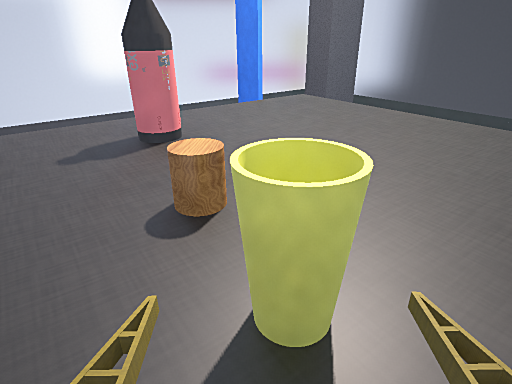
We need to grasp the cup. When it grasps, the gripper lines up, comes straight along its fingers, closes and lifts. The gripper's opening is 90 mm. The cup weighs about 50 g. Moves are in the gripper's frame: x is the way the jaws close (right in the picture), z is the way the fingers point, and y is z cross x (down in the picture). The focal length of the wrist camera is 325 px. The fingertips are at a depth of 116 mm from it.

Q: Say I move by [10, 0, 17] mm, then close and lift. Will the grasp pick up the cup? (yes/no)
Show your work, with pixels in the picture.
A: Open fingertips: [194, 271] and [416, 268]
Their height above the table: 57 mm
Way in: clear.
Between the pads: nothing. They close 4 mm short of it.
Answer: no

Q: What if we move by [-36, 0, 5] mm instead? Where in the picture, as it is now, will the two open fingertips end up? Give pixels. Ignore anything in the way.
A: [63, 295] and [306, 291]

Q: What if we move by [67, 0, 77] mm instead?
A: [311, 201] and [467, 199]

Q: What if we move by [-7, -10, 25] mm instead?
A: [152, 239] and [369, 236]

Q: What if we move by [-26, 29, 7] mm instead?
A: [110, 343] and [326, 340]

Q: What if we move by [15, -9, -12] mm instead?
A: [191, 308] and [478, 304]

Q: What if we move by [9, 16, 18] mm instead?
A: [195, 299] and [404, 296]

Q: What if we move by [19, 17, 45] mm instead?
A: [223, 261] and [401, 259]
